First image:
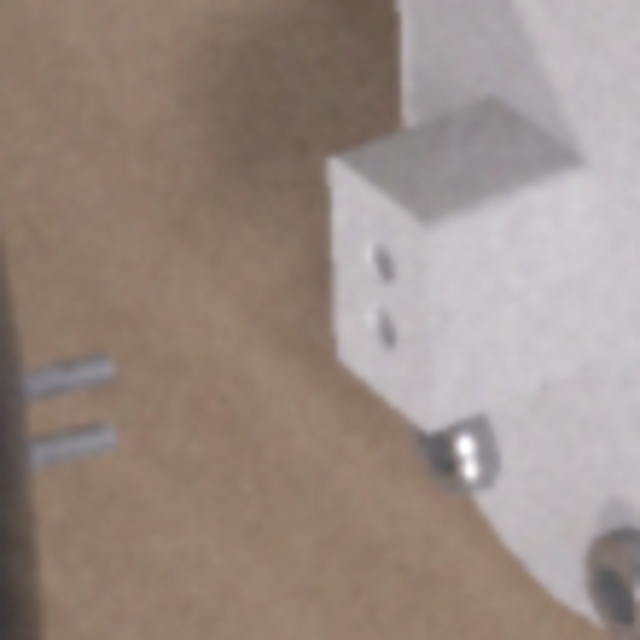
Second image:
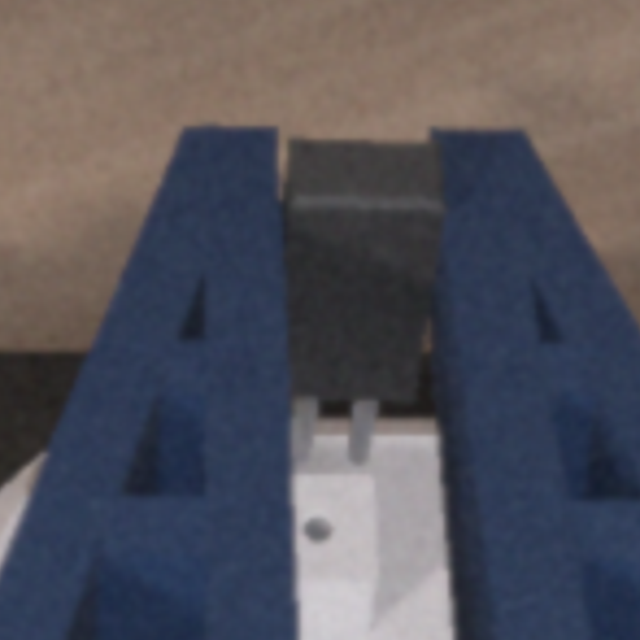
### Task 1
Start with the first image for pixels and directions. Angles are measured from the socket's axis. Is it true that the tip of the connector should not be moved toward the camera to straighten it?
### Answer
Yes

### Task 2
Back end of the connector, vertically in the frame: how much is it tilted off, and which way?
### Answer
8°, up

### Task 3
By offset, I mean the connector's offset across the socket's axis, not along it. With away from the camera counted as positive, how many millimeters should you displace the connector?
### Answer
2 mm

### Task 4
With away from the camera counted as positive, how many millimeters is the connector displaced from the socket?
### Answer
-2 mm
